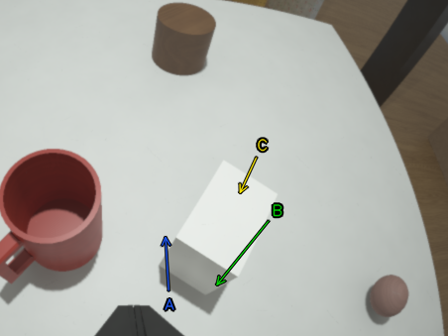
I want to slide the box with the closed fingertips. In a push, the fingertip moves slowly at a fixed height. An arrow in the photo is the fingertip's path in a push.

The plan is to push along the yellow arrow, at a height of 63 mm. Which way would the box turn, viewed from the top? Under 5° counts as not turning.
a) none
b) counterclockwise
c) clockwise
a
